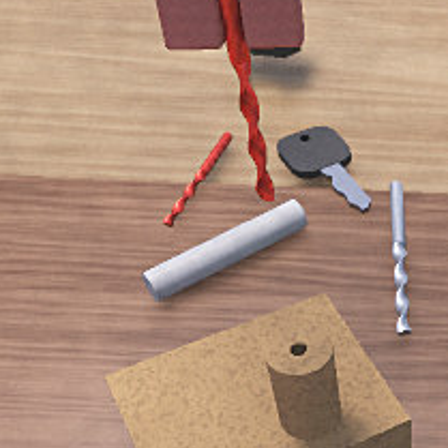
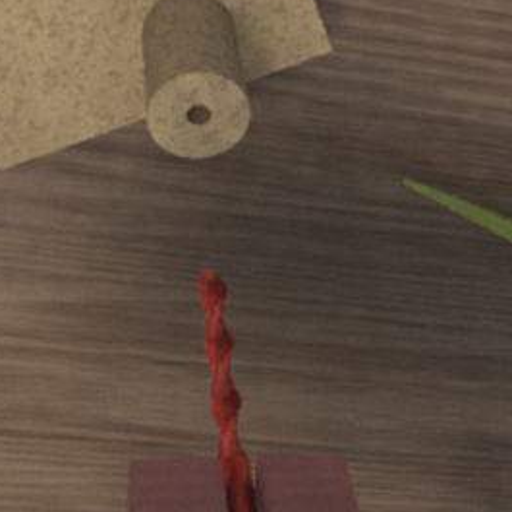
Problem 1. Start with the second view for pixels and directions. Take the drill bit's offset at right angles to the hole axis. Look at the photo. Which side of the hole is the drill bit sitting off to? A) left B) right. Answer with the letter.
A
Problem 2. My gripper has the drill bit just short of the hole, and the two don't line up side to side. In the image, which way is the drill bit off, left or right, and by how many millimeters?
Left, 0.7 mm
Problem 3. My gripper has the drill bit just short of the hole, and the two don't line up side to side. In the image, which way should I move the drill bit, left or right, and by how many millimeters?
Right, 0.7 mm
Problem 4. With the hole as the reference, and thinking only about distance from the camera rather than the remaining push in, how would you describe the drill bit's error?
Closer to the camera than the target
